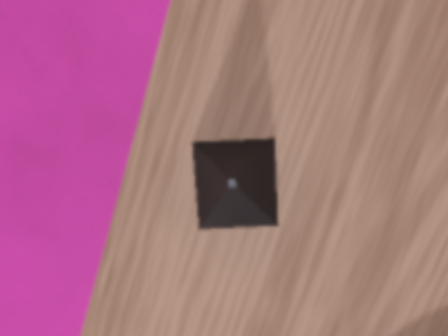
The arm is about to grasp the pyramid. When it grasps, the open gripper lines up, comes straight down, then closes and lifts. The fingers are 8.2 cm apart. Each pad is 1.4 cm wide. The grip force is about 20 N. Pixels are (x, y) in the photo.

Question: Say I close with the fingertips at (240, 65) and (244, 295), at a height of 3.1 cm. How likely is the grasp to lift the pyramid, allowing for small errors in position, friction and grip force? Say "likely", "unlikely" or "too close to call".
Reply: likely
